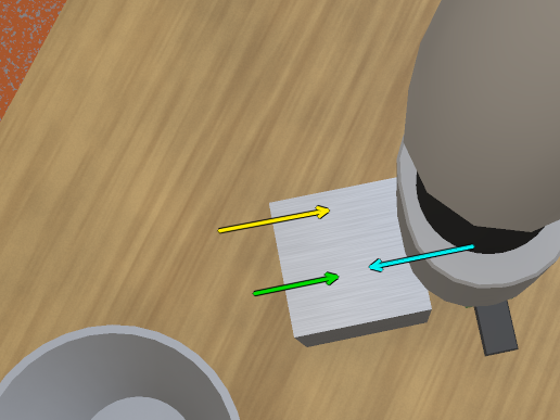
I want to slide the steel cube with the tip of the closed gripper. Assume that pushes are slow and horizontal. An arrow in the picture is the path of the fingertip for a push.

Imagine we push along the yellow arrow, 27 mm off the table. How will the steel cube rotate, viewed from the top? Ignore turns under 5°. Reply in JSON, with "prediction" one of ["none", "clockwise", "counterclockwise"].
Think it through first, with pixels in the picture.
The push goes from [219, 230] to [327, 210].
In the picture, it goes mostly right.
The center of mass is at [352, 266].
The push's line passes above the center of mass.
Pushing right, above the center of mass, turns it clockwise.
Answer: {"prediction": "clockwise"}
